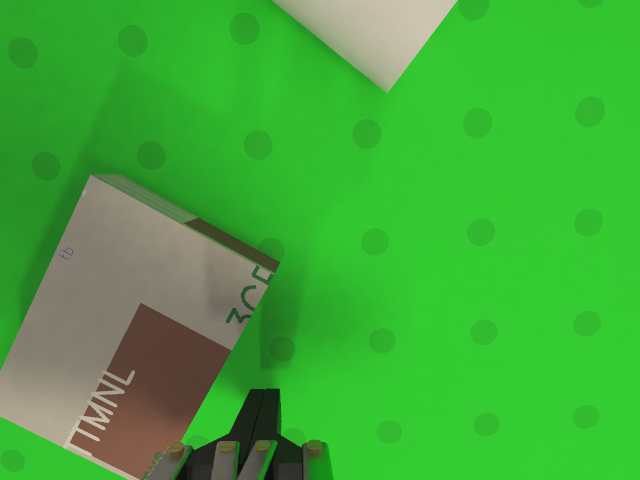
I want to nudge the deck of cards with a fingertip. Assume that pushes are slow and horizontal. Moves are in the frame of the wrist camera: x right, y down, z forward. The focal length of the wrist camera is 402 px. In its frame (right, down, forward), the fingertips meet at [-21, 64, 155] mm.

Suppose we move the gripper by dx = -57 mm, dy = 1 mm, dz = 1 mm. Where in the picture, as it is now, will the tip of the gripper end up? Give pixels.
[119, 407]

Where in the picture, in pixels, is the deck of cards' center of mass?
[136, 333]

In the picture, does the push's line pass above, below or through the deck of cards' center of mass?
Below it

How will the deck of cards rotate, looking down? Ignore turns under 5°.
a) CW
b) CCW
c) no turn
a
